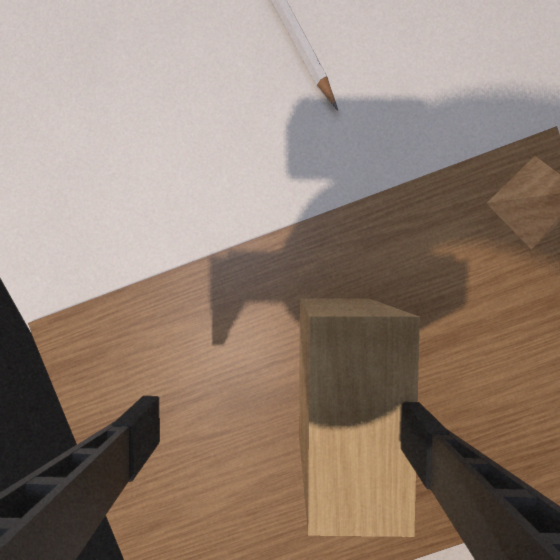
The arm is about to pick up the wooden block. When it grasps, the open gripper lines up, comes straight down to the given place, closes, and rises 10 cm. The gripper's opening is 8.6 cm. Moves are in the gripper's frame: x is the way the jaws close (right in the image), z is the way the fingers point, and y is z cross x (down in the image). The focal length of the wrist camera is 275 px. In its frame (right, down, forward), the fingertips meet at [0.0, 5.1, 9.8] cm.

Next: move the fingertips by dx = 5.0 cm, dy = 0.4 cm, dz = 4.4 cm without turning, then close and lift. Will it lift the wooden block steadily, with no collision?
Yes

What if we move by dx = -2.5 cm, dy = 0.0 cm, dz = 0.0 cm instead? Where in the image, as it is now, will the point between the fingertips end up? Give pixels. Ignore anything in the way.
[210, 420]

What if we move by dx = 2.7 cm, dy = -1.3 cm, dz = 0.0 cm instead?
[357, 388]
